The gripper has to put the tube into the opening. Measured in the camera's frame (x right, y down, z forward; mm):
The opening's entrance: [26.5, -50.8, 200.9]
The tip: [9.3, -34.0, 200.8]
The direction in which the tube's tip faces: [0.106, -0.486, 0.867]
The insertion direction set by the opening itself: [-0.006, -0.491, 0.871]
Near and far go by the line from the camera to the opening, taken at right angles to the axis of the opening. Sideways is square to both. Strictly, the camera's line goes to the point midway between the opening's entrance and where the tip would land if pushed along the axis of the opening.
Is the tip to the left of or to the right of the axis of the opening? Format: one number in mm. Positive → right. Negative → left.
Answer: -20.7
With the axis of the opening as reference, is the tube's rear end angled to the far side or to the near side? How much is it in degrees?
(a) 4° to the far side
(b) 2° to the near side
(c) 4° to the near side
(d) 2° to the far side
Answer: b
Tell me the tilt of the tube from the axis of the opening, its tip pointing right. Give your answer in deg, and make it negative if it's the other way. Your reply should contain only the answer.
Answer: 6
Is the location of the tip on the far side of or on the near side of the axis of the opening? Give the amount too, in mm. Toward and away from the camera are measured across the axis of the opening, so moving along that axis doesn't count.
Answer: 8.8 mm to the far side
